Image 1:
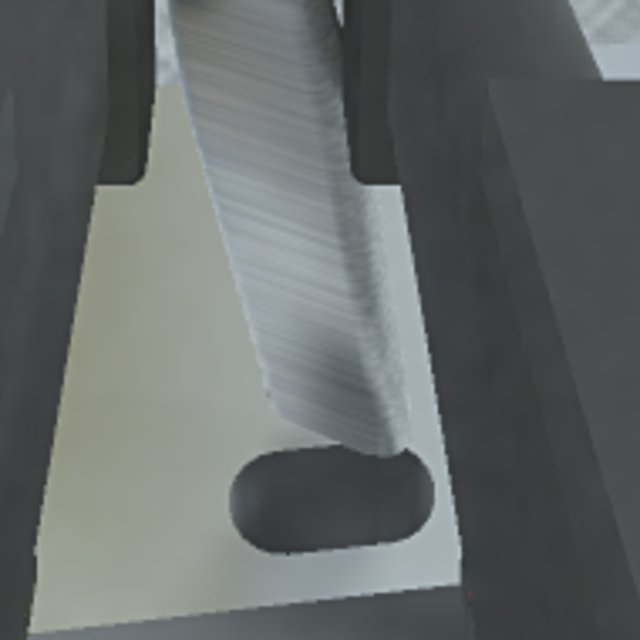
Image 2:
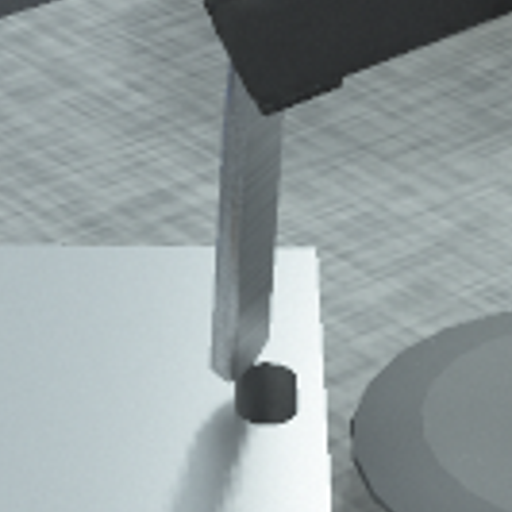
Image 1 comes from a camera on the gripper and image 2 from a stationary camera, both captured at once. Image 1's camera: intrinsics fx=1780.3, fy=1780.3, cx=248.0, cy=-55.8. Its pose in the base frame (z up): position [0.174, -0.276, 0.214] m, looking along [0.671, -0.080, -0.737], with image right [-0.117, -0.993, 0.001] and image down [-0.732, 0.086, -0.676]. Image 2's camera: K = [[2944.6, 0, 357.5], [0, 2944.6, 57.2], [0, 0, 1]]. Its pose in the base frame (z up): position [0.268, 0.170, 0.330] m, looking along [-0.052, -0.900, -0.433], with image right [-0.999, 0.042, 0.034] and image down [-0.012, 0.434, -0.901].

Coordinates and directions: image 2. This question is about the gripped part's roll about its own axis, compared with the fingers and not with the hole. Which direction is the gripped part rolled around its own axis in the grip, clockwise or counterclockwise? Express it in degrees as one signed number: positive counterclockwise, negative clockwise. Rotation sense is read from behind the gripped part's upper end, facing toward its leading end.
-26

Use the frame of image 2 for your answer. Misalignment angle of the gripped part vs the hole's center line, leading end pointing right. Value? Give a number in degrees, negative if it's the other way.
-2

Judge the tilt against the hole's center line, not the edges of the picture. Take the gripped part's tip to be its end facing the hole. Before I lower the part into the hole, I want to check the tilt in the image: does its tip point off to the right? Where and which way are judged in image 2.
No

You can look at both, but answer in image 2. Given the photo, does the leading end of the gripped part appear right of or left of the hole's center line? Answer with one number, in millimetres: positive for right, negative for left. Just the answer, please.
-5.2

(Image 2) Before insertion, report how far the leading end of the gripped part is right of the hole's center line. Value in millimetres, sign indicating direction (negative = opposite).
-5.2

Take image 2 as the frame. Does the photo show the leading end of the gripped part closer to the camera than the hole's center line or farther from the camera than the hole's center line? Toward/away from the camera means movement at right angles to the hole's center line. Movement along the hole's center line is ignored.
Farther

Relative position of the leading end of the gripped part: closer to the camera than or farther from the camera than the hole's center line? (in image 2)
Farther

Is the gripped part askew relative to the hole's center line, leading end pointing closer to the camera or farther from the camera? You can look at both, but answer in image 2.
Farther

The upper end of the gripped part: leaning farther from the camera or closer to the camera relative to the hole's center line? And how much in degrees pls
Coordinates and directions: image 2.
Closer, 8 deg

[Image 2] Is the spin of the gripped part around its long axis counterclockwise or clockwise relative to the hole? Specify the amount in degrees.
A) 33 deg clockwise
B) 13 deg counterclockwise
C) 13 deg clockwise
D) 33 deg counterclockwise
A

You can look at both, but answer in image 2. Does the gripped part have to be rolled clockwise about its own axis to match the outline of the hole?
No
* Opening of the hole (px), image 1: [332, 496]
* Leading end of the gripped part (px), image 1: [344, 429]
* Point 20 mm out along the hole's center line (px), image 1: [339, 403]
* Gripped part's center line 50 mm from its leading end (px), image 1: [287, 173]
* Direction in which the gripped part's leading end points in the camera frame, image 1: [0.14, 0.64, 0.76]
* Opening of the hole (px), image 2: [266, 393]
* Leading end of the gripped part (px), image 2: [238, 367]
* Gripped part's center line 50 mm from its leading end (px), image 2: [252, 148]
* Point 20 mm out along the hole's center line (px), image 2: [268, 300]
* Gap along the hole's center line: 4.3 mm
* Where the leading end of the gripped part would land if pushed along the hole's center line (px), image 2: [238, 387]
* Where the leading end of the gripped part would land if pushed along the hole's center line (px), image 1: [342, 448]
